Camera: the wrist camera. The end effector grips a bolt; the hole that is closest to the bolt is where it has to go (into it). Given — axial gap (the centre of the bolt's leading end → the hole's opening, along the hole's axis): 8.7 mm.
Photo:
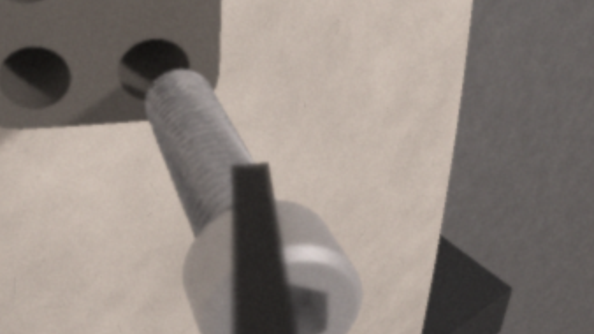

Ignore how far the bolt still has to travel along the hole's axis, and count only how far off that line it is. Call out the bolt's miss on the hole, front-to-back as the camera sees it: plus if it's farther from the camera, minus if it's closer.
+4 mm

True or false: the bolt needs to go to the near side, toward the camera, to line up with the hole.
True

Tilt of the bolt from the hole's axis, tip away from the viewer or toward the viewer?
Away

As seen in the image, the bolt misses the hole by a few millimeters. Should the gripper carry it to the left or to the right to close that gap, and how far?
To the left, 4 mm

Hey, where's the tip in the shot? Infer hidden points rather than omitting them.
(178, 100)

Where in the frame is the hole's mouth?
(154, 70)

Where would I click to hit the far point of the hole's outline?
(162, 99)

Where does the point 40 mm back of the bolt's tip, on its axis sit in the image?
(220, 188)

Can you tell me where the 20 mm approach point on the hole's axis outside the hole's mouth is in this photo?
(166, 118)

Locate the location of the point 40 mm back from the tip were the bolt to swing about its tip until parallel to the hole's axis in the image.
(211, 214)

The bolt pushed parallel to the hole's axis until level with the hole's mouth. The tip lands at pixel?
(172, 80)
